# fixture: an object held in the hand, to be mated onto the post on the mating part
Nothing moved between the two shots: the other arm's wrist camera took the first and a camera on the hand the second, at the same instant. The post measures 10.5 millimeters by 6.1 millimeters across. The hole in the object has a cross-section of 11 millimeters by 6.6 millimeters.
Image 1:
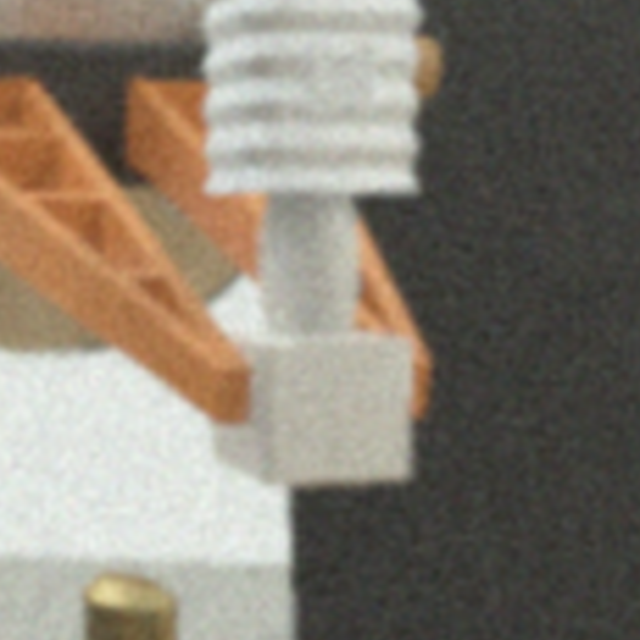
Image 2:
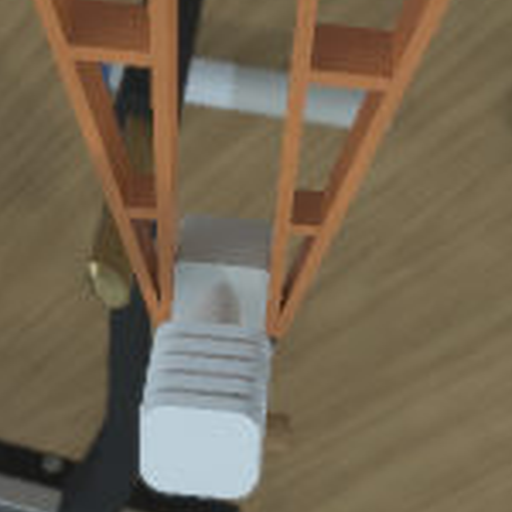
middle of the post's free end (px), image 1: [129, 579]
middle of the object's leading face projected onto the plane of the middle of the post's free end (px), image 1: [305, 533]
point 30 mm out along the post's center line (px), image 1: [127, 222]
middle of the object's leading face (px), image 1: [307, 469]

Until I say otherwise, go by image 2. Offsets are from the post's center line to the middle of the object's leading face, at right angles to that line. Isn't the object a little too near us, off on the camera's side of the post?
Yes

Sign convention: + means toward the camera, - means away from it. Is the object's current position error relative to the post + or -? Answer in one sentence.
The error is +.
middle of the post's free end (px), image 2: [105, 291]

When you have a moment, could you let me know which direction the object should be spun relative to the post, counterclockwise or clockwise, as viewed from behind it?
Counterclockwise

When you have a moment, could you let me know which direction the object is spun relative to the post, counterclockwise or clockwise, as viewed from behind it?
Clockwise

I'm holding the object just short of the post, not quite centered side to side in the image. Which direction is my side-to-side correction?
Leftward.

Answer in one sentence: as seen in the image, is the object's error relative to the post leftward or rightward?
Its error is rightward.
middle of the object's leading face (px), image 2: [225, 264]
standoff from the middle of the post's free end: 6.2 mm
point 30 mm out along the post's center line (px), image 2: [76, 418]
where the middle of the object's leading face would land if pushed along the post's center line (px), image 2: [229, 240]
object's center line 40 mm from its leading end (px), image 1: [308, 27]
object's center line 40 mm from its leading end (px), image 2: [201, 441]
